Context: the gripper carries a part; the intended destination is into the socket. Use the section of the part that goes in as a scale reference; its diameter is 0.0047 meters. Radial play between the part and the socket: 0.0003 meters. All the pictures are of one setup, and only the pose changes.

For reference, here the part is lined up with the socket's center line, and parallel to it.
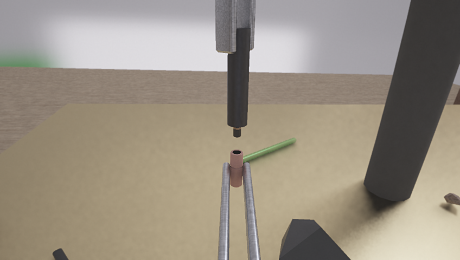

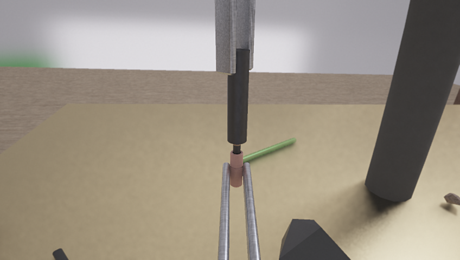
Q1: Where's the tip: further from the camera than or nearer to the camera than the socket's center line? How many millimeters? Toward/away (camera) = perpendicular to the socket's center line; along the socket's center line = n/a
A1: further, 0.1 mm
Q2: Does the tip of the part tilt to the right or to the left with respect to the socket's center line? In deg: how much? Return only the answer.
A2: 0°
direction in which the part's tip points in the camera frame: [-0.01, 0.92, 0.40]

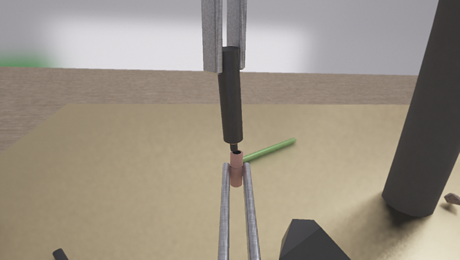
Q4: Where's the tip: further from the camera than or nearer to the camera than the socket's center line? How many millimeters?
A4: nearer, 0.6 mm
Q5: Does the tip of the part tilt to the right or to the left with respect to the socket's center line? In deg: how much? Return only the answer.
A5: right, 4°
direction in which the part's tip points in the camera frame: [0.07, 0.87, 0.48]

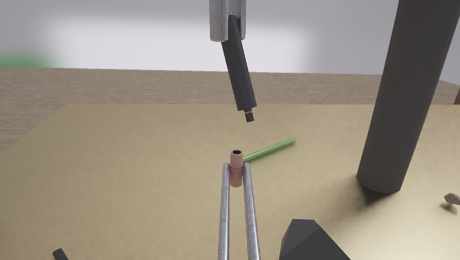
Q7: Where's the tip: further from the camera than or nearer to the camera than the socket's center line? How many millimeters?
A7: further, 3.5 mm
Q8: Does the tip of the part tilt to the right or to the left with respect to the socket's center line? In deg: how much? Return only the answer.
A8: right, 15°
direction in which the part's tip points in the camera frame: [0.24, 0.96, 0.12]

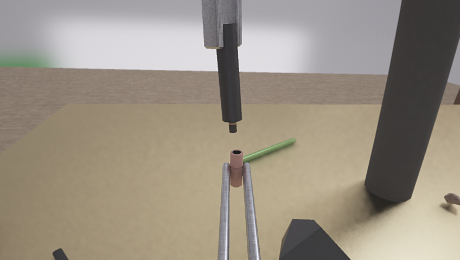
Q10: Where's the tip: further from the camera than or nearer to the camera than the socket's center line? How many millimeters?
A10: further, 1.8 mm
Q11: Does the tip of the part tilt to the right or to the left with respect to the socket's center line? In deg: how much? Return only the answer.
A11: right, 5°
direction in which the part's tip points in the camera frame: [0.07, 0.94, 0.35]

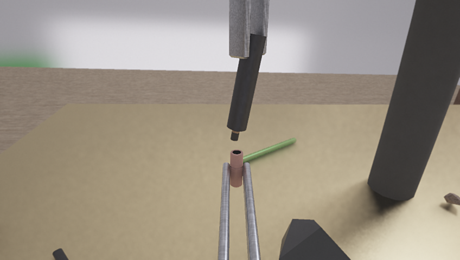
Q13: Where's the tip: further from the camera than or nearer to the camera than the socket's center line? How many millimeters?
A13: nearer, 0.4 mm
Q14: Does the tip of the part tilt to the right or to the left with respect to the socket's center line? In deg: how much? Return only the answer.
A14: left, 10°
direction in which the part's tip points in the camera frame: [-0.18, 0.92, 0.36]

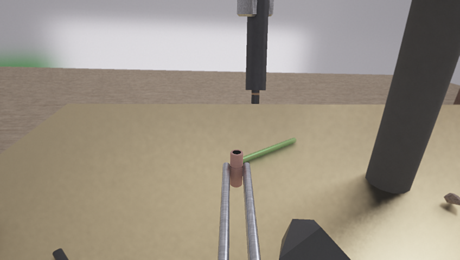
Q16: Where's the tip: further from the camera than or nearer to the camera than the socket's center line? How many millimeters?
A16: further, 3.6 mm
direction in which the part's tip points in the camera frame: [-0.02, 0.99, 0.13]

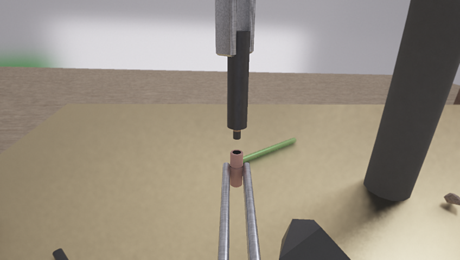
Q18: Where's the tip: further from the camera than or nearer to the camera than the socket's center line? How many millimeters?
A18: further, 0.1 mm
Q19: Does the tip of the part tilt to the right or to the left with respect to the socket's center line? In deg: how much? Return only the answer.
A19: 0°
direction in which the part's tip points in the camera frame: [-0.01, 0.92, 0.40]
